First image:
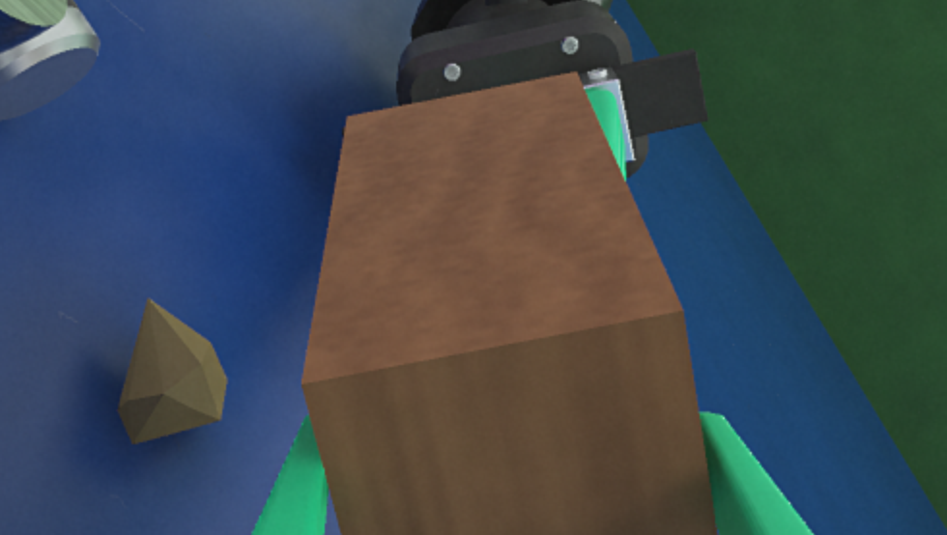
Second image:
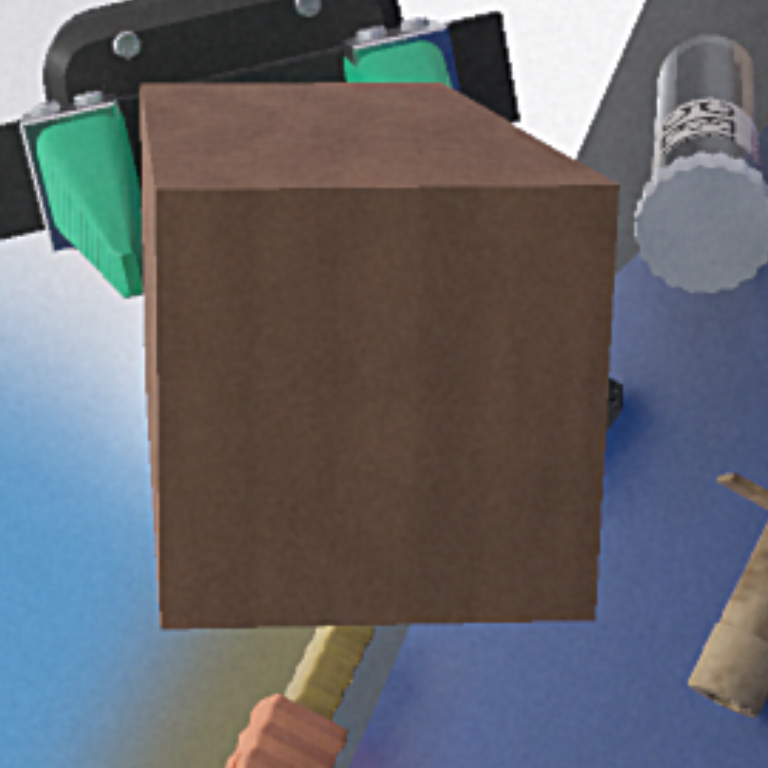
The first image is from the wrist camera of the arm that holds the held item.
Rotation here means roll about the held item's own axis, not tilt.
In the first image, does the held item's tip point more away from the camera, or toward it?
Away
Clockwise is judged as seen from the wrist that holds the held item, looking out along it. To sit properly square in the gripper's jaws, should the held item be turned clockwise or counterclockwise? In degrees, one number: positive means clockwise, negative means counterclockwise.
12
